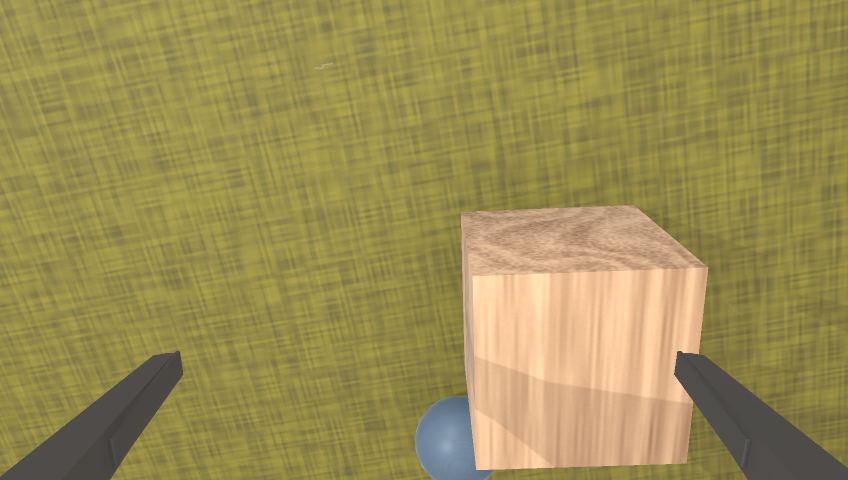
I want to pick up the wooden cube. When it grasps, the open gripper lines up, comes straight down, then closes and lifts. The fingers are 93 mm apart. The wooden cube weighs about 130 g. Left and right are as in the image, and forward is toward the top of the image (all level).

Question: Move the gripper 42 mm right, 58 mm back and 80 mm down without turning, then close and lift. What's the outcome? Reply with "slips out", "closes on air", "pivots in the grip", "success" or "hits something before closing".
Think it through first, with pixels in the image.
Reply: Open fingertips: (414, 393) and (687, 393)
Their height above the table: 25 mm
Way in: clear.
The fingers overlap it by 35 mm from their tips.
Width at the pads: 59 mm
Once gripped, the pads press on it head-on.
Weight: about 130 g
Center of mass: (562, 325), 30 mm horizontally from the middle of where it's gripped
The pads can hold that.
Answer: success

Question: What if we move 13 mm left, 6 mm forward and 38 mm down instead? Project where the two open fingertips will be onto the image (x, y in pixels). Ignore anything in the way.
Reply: (184, 263) and (566, 263)

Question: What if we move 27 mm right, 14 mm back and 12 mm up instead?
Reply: (316, 470) and (843, 470)
